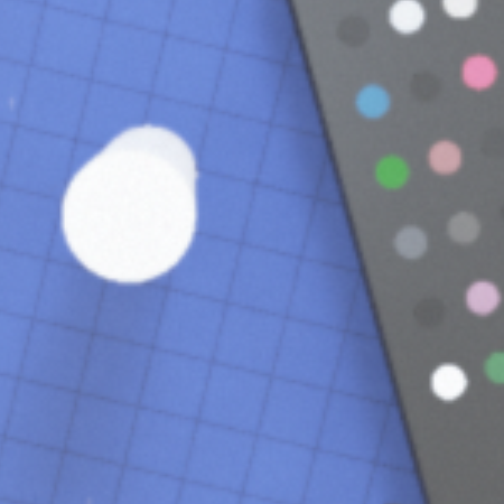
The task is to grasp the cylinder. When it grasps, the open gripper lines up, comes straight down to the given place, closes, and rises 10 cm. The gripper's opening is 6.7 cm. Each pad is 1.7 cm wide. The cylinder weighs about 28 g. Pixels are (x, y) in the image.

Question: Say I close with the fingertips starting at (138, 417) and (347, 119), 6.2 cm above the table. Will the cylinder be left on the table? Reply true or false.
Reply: true
